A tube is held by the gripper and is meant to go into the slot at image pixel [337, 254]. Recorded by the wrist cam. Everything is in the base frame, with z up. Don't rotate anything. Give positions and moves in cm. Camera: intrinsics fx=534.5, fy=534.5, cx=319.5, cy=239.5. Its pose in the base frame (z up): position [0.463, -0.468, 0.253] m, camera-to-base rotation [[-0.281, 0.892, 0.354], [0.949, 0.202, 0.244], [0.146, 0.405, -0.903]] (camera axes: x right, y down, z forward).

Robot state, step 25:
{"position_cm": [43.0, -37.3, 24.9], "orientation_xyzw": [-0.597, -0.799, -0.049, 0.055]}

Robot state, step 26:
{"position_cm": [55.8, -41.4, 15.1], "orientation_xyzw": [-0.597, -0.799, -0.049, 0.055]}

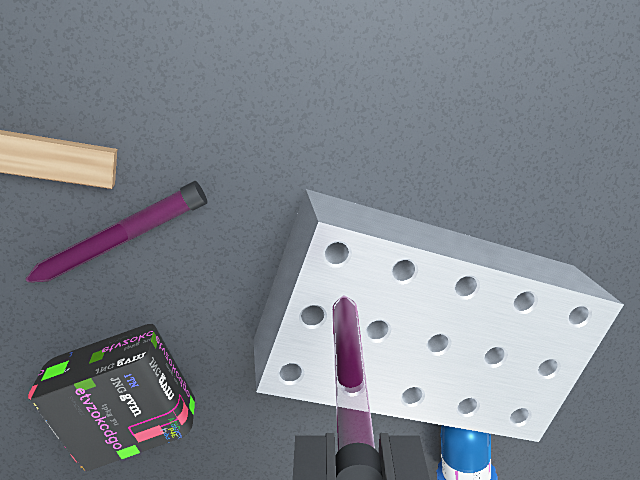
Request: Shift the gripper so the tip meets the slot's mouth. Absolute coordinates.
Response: [54.7, -41.7, 13.4]
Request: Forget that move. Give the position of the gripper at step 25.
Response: [43.0, -37.3, 24.9]
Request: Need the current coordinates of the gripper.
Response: [55.8, -41.4, 15.1]
